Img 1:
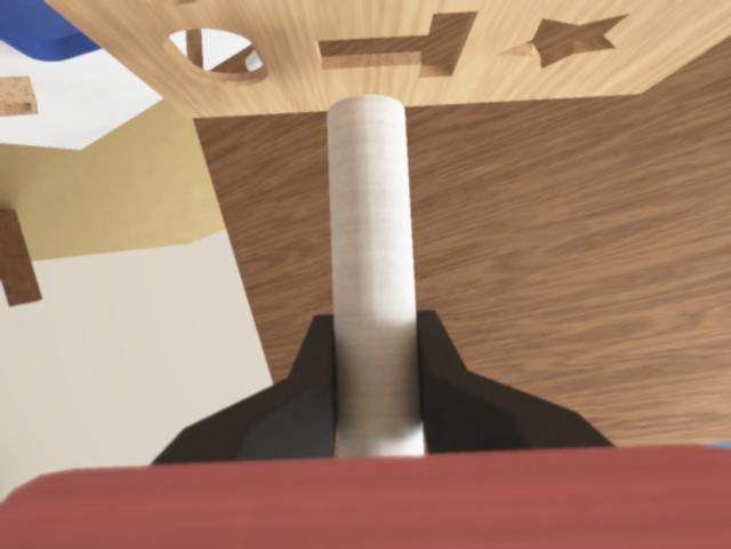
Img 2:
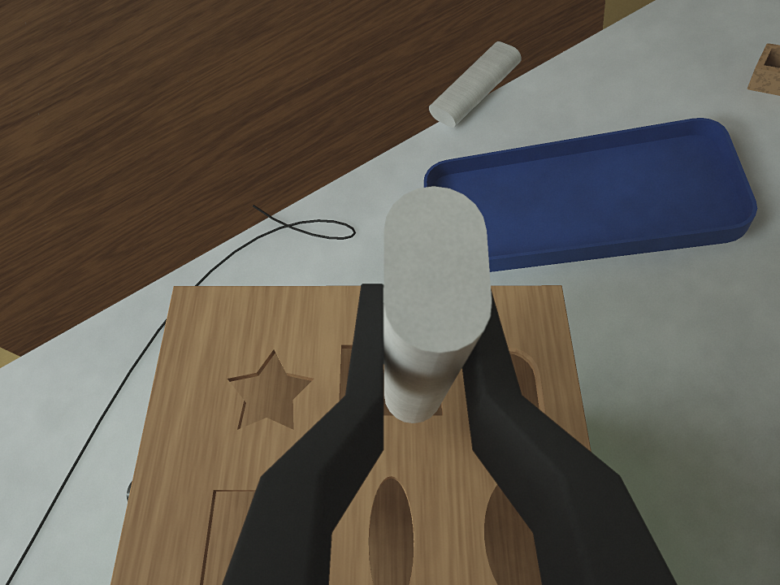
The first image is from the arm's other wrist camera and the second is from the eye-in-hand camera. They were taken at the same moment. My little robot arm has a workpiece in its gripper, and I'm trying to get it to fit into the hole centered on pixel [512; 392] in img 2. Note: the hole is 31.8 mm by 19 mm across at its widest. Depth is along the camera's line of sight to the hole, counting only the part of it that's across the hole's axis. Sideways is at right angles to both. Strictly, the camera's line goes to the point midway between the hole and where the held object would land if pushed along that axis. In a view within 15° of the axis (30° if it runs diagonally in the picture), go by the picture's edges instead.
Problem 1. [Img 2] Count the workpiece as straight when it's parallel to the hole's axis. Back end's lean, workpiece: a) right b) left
a

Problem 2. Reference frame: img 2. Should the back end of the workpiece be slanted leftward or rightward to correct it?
It should be slanted leftward.

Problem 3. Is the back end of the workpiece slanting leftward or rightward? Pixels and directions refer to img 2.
It slants rightward.

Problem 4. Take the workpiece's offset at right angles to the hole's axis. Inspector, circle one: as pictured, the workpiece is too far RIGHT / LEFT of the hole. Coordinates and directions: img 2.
Left

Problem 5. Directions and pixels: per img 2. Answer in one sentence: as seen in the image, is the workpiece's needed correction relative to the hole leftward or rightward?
Its needed correction is rightward.

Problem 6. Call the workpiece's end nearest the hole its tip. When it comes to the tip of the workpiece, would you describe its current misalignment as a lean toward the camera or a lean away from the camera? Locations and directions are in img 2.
Away

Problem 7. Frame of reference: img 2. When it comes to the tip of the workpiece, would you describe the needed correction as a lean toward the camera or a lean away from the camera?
Toward

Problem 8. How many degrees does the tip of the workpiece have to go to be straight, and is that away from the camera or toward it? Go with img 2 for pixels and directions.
8°, toward the camera
